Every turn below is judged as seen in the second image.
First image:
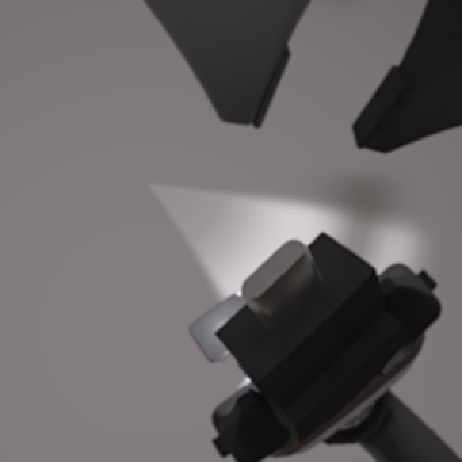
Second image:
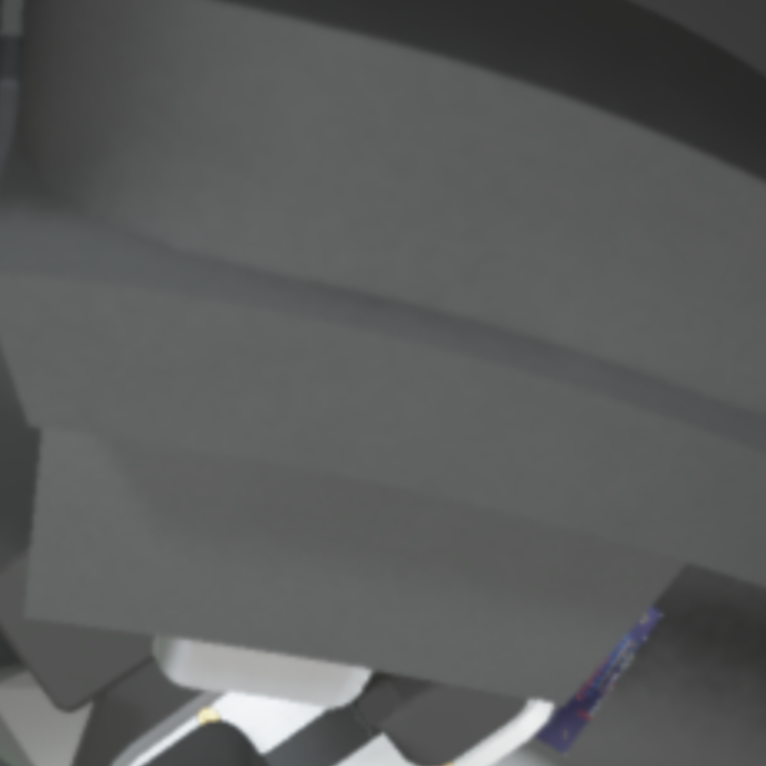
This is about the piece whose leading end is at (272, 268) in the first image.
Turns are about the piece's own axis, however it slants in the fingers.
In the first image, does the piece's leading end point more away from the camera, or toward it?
toward
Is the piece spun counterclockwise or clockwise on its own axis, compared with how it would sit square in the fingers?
clockwise
